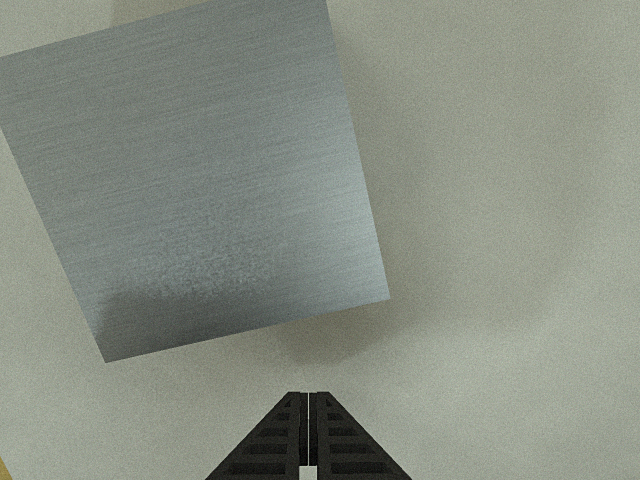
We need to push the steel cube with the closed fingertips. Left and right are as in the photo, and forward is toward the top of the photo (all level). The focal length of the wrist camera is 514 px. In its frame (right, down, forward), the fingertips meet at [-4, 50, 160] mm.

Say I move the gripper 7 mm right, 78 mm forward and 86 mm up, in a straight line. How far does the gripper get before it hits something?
All the way
